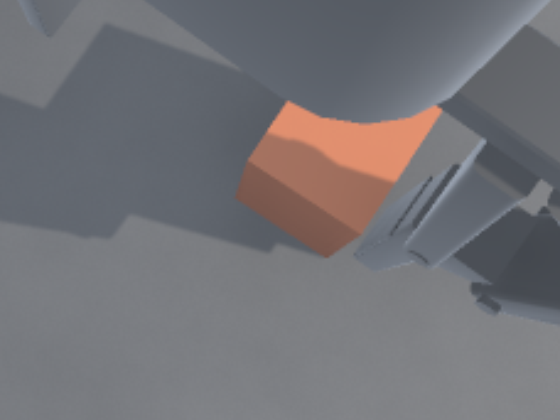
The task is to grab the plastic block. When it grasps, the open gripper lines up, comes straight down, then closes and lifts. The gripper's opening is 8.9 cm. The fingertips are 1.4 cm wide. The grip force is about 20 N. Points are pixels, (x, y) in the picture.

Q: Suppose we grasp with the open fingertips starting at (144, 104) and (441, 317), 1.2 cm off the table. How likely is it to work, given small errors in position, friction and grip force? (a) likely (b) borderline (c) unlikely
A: a
